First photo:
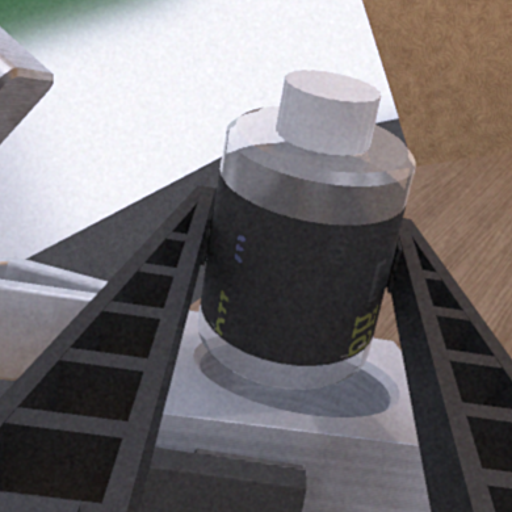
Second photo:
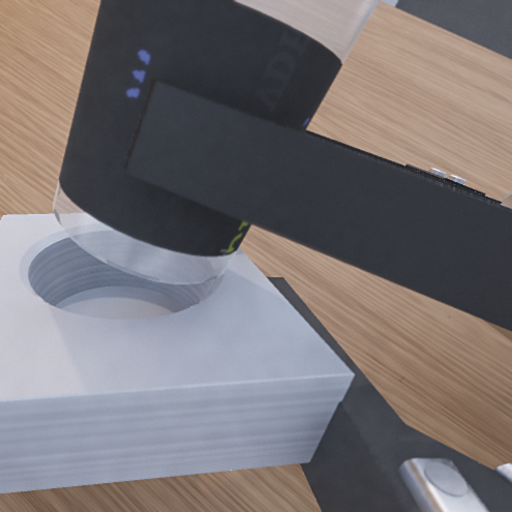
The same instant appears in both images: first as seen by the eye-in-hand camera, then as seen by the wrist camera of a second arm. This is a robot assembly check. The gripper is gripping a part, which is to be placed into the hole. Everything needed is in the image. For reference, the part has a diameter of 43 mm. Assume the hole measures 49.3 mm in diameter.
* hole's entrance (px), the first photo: (297, 370)
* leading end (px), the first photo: (283, 336)
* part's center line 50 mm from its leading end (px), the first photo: (319, 152)
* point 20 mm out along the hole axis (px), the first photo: (312, 294)
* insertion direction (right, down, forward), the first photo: [-0.20, 0.98, 0.05]
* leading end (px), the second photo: (139, 235)
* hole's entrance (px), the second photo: (121, 258)
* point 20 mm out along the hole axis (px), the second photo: (122, 184)
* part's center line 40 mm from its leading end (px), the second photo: (214, 45)
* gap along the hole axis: 0.9 cm
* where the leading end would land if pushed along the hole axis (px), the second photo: (138, 268)
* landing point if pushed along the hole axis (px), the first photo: (276, 372)
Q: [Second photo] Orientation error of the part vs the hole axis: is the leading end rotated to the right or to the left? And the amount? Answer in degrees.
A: left, 18°
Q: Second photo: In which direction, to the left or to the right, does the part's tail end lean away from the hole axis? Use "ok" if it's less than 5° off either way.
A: right
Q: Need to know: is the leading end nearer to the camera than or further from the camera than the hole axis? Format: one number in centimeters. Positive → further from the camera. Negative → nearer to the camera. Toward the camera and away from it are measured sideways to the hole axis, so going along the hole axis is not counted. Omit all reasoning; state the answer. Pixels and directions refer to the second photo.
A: -0.5
